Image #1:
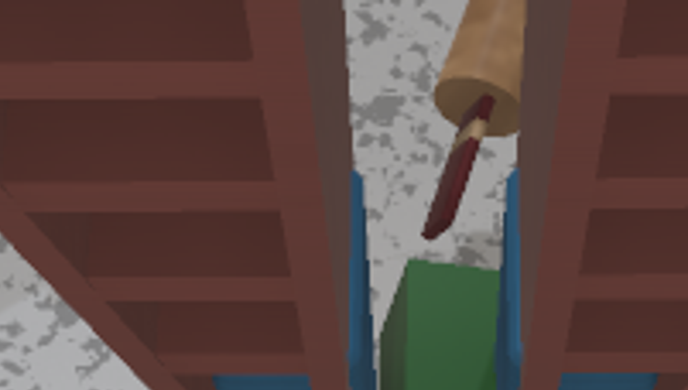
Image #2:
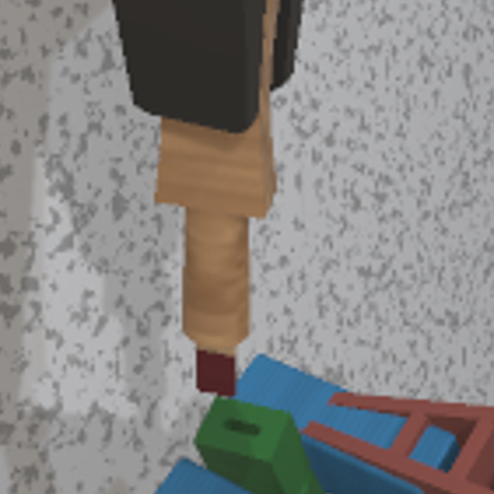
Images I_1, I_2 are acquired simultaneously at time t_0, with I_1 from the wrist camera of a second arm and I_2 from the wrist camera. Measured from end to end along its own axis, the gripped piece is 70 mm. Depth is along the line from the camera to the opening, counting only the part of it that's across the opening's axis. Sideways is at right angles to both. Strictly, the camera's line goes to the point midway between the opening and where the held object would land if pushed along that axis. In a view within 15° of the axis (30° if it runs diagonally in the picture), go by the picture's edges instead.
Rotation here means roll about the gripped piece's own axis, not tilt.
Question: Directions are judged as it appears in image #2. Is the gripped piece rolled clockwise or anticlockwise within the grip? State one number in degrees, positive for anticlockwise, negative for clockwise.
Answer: +9

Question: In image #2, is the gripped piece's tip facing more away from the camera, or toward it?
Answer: Away

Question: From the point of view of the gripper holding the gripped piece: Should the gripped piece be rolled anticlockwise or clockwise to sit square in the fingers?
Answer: Clockwise

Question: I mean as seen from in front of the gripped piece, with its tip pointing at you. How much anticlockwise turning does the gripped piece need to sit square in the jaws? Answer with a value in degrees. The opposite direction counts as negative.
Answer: +9
